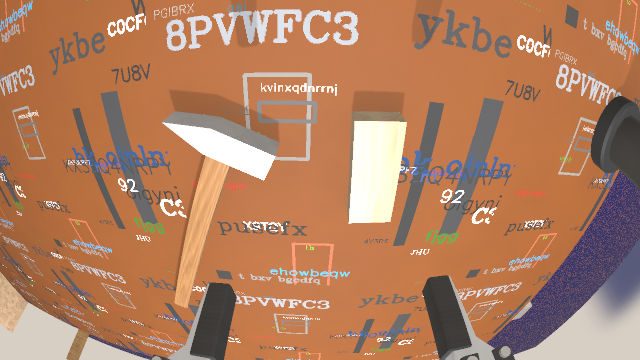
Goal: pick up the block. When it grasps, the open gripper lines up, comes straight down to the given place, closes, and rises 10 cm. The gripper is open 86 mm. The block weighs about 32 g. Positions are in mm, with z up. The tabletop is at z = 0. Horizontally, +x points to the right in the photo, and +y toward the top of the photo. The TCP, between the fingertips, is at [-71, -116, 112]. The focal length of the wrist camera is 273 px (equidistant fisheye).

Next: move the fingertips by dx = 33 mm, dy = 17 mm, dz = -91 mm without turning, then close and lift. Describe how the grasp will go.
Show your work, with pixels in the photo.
Open fingertips: [311, 157] and [435, 154]
Their height above the table: 21 mm
Way in: clear.
Between the pads: nothing. They close 2 mm short of it.
Answer: The fingers miss it, and close on air.

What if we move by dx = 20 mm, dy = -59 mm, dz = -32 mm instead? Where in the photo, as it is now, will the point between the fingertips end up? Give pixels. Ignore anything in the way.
[355, 298]

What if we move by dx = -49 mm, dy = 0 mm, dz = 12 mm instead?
[214, 310]

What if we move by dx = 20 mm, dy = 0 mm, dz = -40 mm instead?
[363, 229]

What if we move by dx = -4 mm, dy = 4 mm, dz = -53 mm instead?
[319, 208]
